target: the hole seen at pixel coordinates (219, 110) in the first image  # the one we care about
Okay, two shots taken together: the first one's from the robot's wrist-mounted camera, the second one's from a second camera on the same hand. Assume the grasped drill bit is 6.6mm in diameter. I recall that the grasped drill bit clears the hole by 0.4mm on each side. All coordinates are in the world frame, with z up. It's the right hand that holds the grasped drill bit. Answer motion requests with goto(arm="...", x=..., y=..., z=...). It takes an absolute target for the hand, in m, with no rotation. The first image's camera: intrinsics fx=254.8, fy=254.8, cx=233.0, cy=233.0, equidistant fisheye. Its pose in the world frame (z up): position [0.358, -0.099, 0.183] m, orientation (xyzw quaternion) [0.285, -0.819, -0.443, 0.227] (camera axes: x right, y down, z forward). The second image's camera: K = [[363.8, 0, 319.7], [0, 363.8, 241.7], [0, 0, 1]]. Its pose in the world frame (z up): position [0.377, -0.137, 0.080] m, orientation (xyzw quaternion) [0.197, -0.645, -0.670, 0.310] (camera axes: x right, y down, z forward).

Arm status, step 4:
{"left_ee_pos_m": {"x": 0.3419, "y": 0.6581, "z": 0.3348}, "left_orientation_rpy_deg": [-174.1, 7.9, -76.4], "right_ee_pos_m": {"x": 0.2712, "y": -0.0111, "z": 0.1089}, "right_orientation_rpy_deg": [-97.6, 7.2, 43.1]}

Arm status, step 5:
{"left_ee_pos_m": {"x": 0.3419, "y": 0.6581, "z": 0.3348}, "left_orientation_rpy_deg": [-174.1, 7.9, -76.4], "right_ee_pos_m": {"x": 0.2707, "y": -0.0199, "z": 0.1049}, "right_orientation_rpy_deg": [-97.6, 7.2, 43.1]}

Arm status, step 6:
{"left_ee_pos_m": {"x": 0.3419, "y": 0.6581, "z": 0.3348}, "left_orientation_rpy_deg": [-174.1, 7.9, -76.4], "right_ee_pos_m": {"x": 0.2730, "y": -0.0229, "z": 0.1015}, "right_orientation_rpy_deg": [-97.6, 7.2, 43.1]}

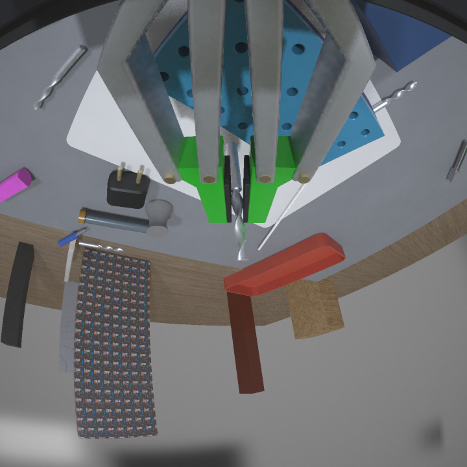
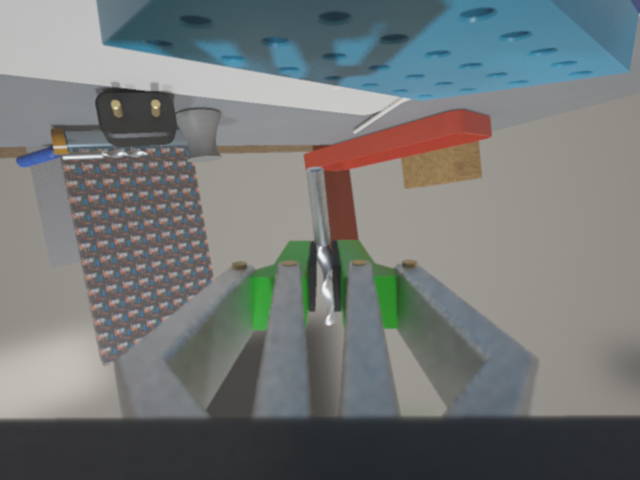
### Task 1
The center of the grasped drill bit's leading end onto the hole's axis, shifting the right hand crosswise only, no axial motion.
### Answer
goto(arm="right", x=0.2774, y=-0.0152, z=0.1001)
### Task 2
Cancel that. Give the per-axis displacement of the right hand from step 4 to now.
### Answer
{"x": 0.0018, "y": -0.0118, "z": -0.0074}
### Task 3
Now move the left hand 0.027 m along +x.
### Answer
goto(arm="left", x=0.3689, y=0.6581, z=0.3348)
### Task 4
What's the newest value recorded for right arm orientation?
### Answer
[-97.6, 7.2, 43.1]
